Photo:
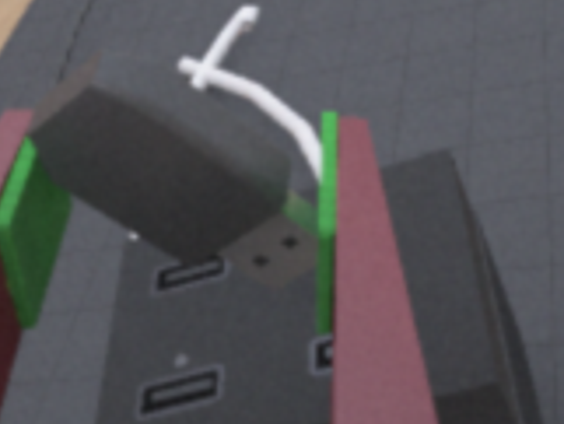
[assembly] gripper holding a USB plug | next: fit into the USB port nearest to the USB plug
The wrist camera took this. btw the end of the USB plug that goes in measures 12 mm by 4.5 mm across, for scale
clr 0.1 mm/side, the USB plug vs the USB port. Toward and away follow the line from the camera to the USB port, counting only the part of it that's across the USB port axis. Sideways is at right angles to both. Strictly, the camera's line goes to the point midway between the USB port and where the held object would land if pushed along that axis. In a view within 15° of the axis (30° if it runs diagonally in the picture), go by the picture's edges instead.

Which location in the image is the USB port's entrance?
x=355, y=347
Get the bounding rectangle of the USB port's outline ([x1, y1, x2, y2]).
[314, 323, 397, 371]
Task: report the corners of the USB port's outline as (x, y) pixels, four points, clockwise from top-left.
x=314, y=343, x=394, y=323, x=397, y=350, x=315, y=371
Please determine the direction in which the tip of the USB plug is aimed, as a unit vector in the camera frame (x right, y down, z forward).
[0.67, 0.57, 0.48]
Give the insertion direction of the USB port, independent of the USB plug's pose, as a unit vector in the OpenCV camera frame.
[0.31, 0.74, 0.59]
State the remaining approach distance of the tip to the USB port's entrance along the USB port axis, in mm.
20.2 mm
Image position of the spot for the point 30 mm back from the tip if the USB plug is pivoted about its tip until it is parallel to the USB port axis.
x=216, y=93
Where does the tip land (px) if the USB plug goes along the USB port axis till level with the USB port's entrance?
x=354, y=346
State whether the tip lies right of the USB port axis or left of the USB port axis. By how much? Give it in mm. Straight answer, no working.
Left, 0.1 mm
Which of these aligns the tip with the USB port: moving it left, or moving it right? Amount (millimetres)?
Right, 0.1 mm
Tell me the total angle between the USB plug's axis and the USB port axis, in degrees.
23.8°
